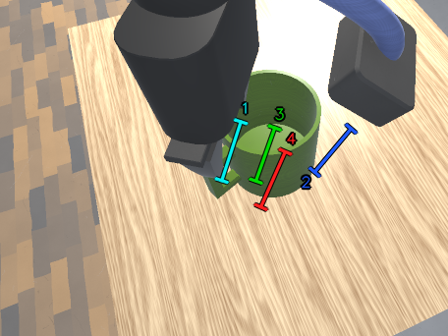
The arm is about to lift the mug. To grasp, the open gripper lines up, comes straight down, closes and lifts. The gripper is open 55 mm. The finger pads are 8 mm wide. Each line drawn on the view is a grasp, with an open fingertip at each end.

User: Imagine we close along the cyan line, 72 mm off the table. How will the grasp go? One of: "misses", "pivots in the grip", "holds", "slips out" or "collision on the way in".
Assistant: holds
